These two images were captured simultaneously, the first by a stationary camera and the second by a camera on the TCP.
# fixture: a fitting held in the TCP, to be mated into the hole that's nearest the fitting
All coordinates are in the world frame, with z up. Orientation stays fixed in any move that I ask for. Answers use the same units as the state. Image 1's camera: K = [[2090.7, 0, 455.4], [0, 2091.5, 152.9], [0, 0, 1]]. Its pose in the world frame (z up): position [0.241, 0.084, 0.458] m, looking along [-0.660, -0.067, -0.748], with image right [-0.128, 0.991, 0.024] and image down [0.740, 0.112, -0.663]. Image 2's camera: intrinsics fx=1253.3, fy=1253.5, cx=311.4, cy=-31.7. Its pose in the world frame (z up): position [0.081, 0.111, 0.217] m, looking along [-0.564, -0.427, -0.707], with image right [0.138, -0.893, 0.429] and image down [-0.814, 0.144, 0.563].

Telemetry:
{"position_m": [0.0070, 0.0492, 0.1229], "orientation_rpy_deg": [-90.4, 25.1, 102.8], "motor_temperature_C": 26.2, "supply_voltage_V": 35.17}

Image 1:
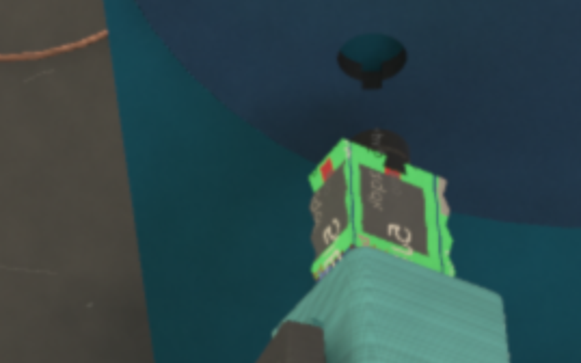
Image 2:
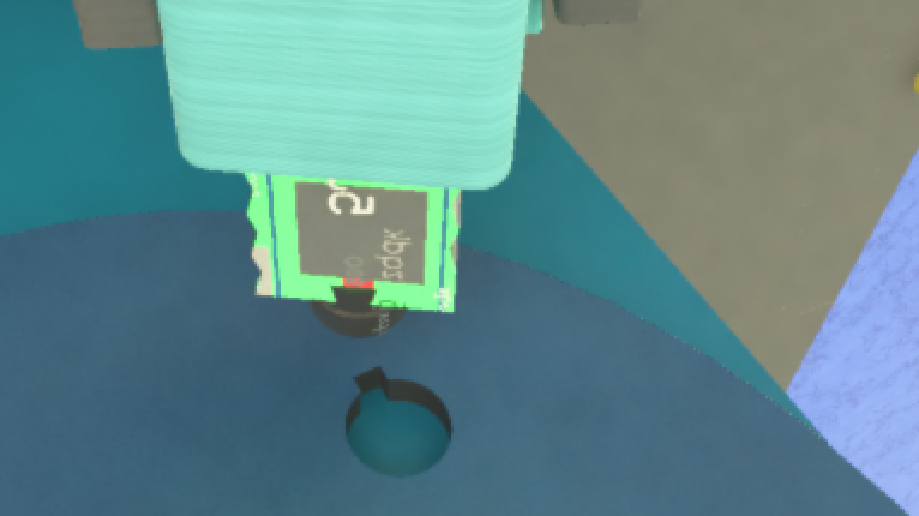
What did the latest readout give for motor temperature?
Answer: 26.2 C
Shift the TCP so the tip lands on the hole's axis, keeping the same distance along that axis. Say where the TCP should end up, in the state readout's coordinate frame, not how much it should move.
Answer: [0.0070, 0.0490, 0.1344]
